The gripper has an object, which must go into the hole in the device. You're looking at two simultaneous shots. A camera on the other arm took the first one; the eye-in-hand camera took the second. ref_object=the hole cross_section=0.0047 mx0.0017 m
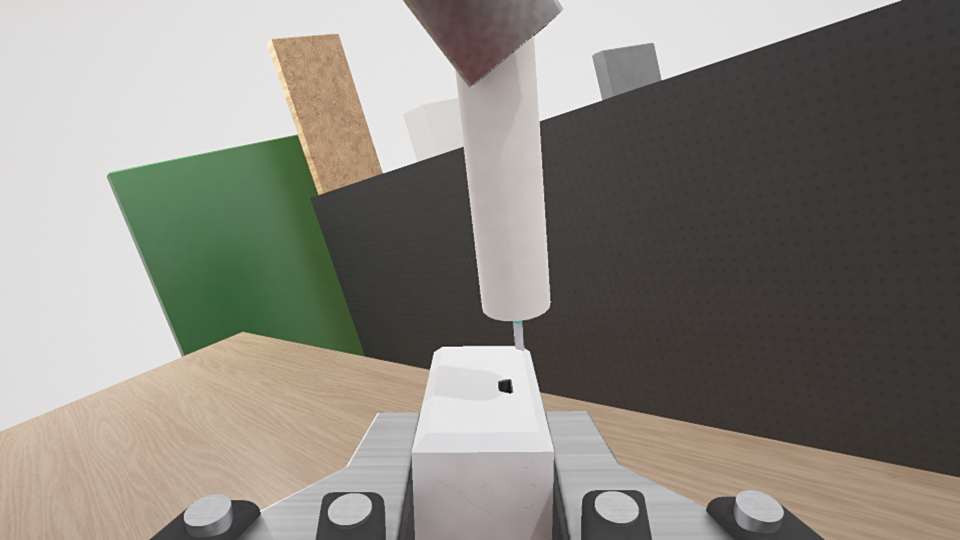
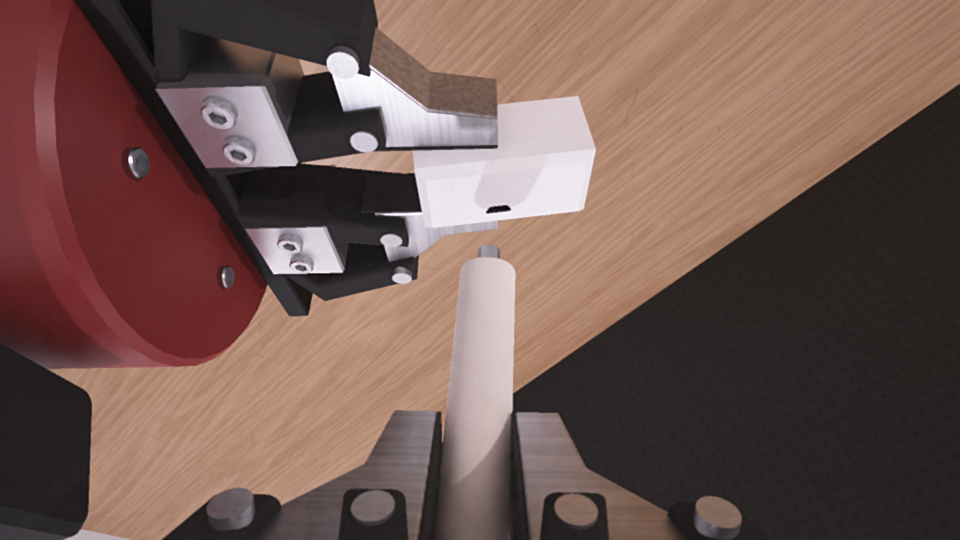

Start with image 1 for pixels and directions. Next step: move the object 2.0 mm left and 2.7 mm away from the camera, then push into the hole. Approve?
No. Swing the object's tail end 5 deg right and 11 deg away from the camera, pivoting on its leading end. Roll it 3 deg counterclockwise, as seen from its tail end. Then make that move, and slide it straight in.
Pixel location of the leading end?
(519, 343)
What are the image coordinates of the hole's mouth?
(505, 386)
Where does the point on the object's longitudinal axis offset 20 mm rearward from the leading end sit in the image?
(507, 201)
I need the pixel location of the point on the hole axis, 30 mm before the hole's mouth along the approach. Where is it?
(505, 174)
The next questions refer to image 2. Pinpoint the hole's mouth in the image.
(498, 209)
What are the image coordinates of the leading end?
(489, 247)
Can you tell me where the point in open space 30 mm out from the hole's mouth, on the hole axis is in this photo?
(524, 350)
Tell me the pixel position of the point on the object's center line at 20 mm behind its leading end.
(483, 338)
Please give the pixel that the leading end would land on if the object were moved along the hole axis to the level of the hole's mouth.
(484, 216)
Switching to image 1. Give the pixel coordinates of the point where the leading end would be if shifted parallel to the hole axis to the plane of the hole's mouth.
(519, 394)
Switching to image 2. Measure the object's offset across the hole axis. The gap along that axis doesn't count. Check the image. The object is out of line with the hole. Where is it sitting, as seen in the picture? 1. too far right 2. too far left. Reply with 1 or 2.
2
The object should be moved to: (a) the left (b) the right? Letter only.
b
